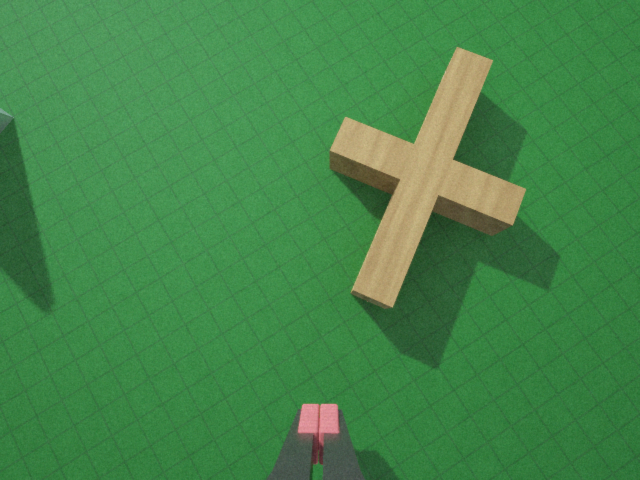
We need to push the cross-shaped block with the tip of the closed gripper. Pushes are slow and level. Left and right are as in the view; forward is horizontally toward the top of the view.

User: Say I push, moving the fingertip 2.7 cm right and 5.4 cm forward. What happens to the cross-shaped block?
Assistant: It slides along with almost no turn.

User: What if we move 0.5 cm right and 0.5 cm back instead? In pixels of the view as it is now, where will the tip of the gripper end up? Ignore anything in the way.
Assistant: [334, 434]

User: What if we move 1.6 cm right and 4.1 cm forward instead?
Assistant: [366, 294]
